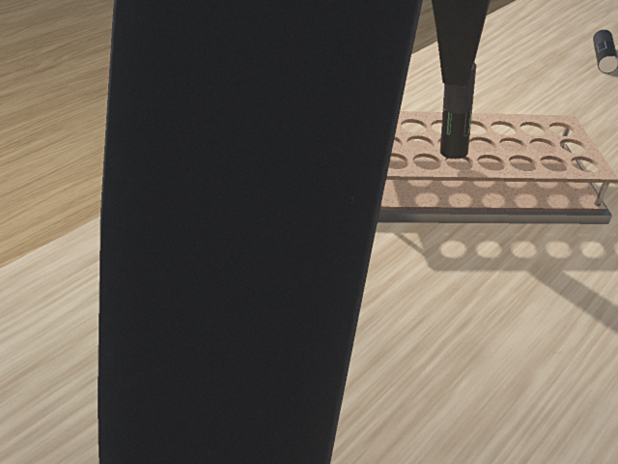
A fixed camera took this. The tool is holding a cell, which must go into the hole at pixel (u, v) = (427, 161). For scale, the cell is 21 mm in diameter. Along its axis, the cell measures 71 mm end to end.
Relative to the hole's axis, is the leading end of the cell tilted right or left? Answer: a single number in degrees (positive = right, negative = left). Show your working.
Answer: Leading end at (454, 152)
50 mm back along its center line: (458, 91)
If it were straight, that would be at (468, 92)
The difference has a component of 9.8 px left
At about 1.44 px/mm, that's 9.8 / 1.44 = 6.8 mm
Its top leans asin(6.8 / 50) = 8° that way, so its leading end points right
Answer: 8
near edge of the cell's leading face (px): (452, 159)
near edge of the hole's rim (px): (425, 169)
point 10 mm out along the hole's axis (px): (429, 150)
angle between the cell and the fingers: 0°
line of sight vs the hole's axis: 57°
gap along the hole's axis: 11.5 mm
